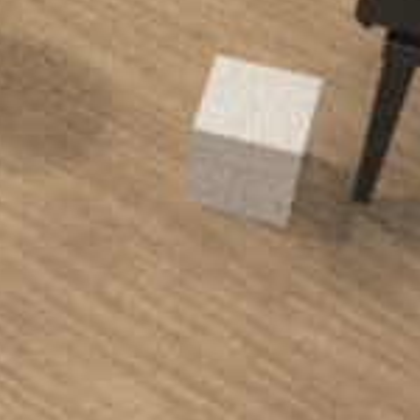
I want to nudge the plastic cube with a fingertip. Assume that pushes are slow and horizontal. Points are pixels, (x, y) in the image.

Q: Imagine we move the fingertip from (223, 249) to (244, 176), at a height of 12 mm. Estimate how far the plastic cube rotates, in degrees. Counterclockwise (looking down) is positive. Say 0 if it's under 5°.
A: 0
